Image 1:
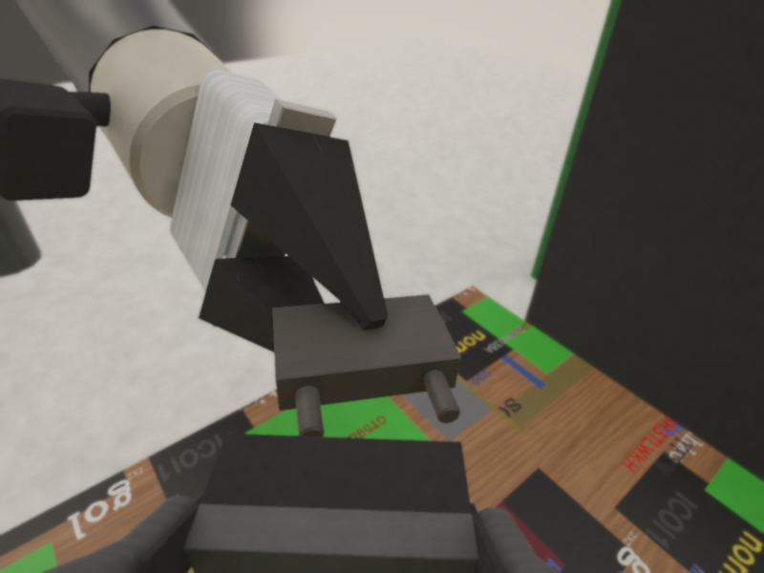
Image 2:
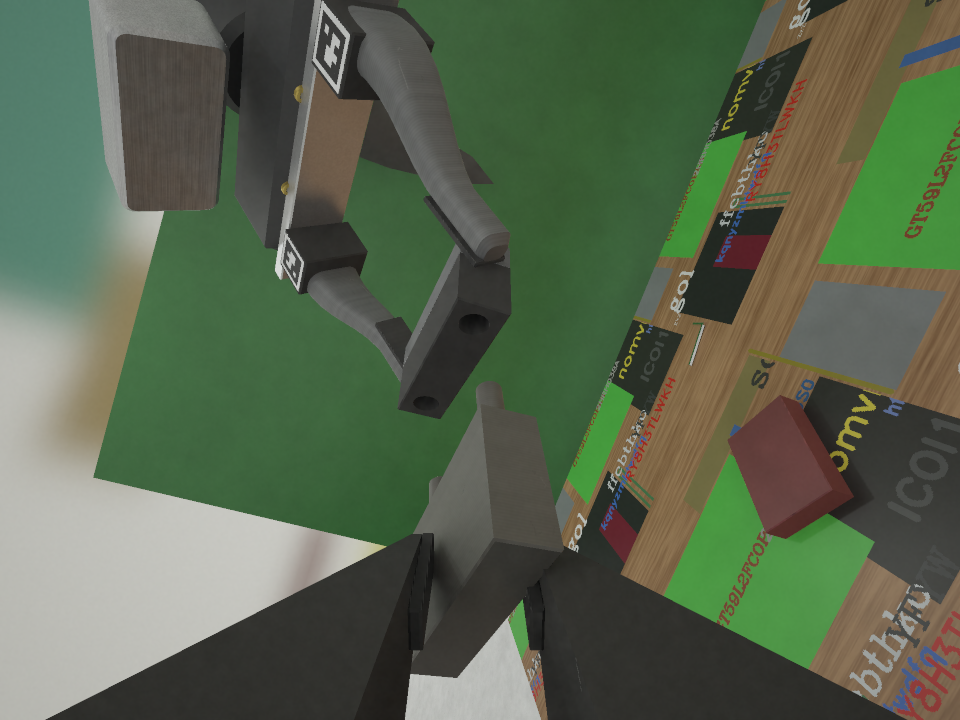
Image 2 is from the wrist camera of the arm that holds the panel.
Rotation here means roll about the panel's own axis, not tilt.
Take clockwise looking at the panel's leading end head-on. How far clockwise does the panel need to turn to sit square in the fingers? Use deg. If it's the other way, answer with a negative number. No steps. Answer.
21
